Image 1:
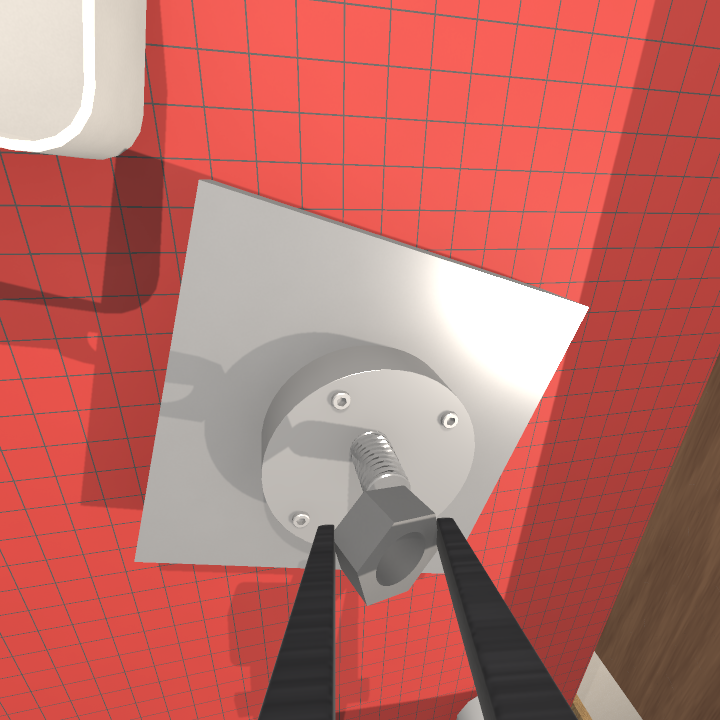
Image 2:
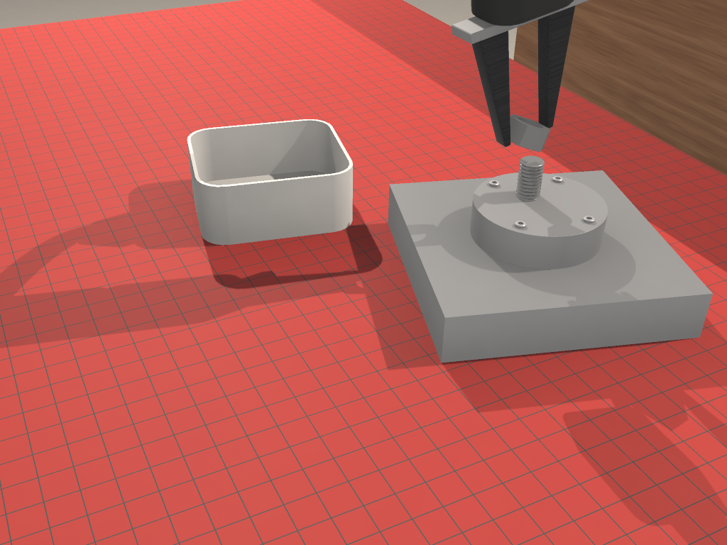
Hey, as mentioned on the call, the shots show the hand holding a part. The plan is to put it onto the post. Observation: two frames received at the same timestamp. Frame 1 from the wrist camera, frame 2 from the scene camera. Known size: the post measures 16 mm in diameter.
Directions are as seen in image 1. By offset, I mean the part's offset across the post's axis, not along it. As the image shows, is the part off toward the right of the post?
No
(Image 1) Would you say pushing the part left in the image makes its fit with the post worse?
Yes
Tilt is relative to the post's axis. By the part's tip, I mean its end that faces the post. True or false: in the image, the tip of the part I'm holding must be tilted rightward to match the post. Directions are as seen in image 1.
True
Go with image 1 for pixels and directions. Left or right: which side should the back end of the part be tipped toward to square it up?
Left
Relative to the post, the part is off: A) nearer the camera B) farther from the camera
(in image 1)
A
